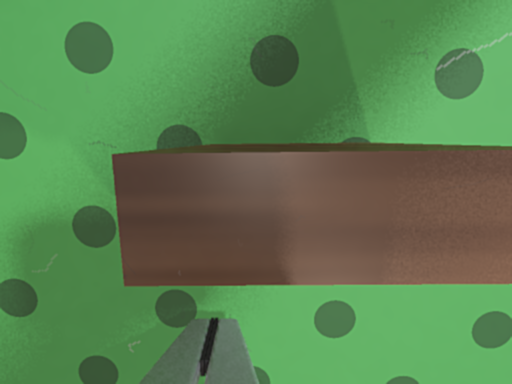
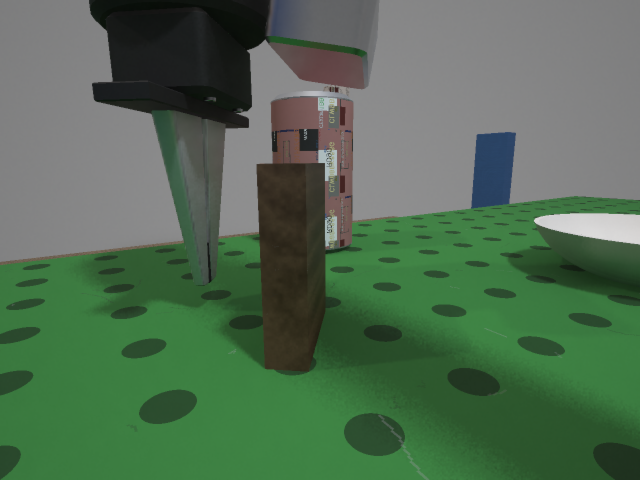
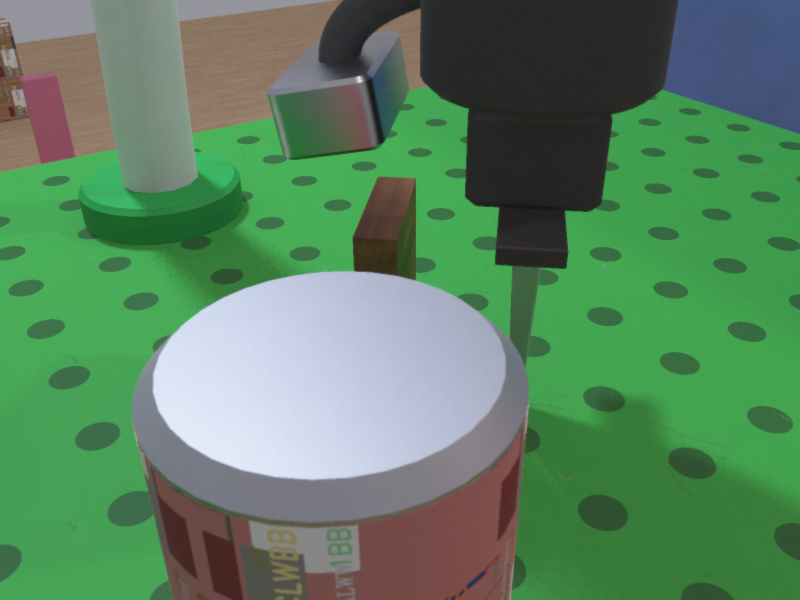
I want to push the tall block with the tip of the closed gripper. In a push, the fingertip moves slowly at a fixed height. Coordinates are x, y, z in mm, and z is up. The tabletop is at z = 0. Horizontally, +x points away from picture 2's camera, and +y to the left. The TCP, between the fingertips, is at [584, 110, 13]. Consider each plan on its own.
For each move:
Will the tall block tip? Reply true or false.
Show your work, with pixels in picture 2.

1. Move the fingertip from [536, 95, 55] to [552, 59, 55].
Center of mass: [298, 253]
Path: [198, 212] to [302, 206]
The push is 55 mm up, and the edge of the base is 9 mm past the center of mass.
Tipping takes table friction over about 0.2, and most tables have more.
Answer: true

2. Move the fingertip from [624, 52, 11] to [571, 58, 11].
Center of mass: [298, 253]
Path: [321, 264] to [307, 294]
The push is 11 mm up, and the edge of the base is 28 mm past the center of mass.
Tipping takes table friction over about 2.5, and most tables have less.
Answer: false

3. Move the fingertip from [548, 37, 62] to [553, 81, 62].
Center of mass: [298, 253]
Path: [359, 186] to [246, 186]
The push is 62 mm up, and the edge of the base is 8 mm past the center of mass.
Tipping takes table friction over about 0.1, and most tables have more.
Answer: true

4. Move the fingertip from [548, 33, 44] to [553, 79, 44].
Center of mass: [298, 253]
Path: [369, 233] to [254, 231]
The push is 44 mm up, and the edge of the base is 8 mm past the center of mass.
Tipping takes table friction over about 0.2, and most tables have more.
Answer: true

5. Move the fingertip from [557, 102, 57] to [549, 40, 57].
Center of mass: [298, 253]
Path: [195, 200] to [350, 201]
The push is 57 mm up, and the edge of the base is 8 mm past the center of mass.
Tipping takes table friction over about 0.1, and most tables have more.
Answer: true
